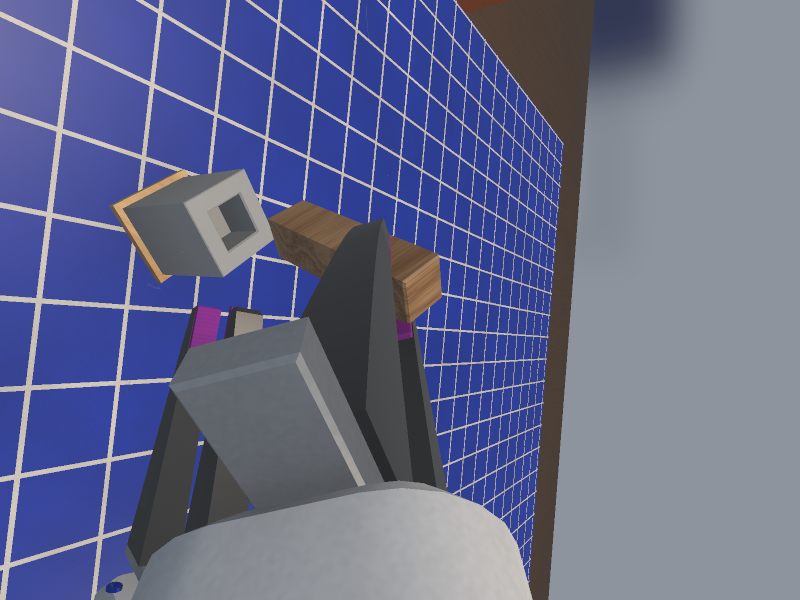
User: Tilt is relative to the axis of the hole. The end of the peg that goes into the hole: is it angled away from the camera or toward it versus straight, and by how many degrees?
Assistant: Away from the camera, 8°
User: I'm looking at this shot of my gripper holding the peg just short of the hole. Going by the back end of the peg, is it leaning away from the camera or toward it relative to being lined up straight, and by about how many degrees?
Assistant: Toward the camera, 8°
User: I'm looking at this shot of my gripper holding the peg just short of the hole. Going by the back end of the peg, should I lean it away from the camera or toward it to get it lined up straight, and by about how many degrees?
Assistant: Away from the camera, 8°
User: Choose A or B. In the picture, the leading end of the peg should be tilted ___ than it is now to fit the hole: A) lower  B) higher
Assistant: A
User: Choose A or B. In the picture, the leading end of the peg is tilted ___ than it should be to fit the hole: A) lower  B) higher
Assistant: B
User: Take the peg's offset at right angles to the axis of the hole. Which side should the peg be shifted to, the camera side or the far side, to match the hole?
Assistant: The far side, 9.1 mm.
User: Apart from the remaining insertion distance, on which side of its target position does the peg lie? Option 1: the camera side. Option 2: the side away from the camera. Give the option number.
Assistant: 1
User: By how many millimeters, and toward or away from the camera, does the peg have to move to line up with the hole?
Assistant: 9.1 mm away from the camera.
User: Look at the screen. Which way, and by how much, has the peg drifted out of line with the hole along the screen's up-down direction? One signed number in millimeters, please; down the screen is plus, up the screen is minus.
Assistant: +3.0 mm
